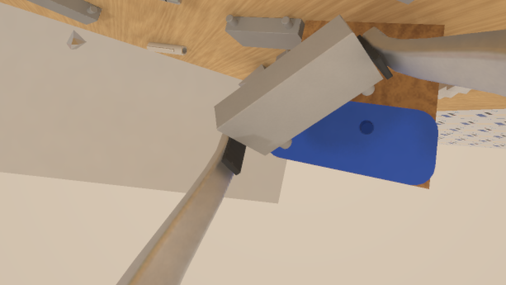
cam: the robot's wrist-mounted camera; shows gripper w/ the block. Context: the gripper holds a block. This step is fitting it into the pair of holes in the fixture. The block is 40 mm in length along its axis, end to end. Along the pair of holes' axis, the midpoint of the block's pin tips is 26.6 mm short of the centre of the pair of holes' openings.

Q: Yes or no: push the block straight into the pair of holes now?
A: No. Swing the block's rear end 15 degrees right and 15 degrees down in the image, pivoting on its leading end. Twist it 39 degrees clockwise, as seen from its rear end. Shift the block 6.9 mm left and 4.0 mm up in the image. Then push it straight in.
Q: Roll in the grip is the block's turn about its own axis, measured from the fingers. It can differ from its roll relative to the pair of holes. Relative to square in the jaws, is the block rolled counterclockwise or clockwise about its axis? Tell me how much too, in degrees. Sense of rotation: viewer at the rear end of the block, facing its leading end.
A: 0 degrees
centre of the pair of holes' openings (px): (324, 120)
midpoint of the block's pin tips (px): (326, 117)
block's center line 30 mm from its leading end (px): (291, 86)
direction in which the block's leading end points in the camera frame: [0.52, 0.48, 0.70]
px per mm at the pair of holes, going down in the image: 1.8
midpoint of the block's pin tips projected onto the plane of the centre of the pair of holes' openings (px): (337, 126)
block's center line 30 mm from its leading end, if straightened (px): (308, 102)
